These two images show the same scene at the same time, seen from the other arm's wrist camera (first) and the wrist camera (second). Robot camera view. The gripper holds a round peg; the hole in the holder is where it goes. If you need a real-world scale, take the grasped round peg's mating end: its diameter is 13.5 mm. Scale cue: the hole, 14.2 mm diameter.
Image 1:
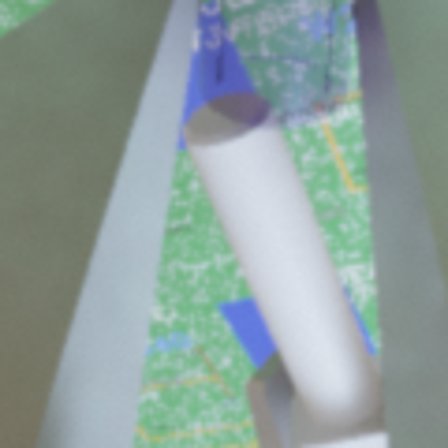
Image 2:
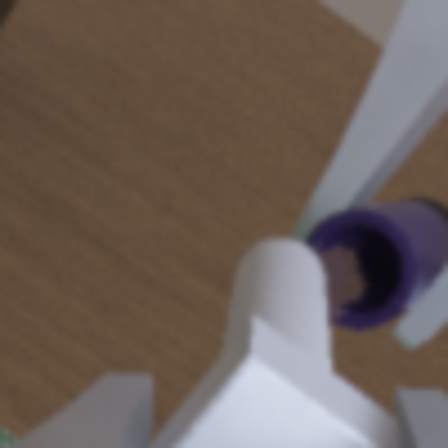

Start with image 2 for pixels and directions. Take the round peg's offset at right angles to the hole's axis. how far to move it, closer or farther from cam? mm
closer, 9 mm
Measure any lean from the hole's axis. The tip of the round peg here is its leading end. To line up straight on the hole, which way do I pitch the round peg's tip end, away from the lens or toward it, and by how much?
Toward the lens, 14°
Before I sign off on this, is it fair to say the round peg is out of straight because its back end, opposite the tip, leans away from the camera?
No
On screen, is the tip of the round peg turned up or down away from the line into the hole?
up
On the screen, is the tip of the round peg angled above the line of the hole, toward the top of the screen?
Yes
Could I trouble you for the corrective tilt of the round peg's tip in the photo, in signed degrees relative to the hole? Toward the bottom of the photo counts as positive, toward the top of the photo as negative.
+15°
